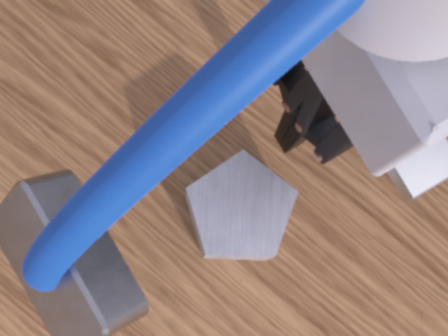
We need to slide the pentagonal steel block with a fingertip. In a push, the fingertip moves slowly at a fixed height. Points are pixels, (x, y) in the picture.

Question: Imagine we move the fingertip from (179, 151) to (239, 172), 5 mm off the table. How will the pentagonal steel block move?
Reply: It slides, and turns clockwise by about 20° (seen from above).
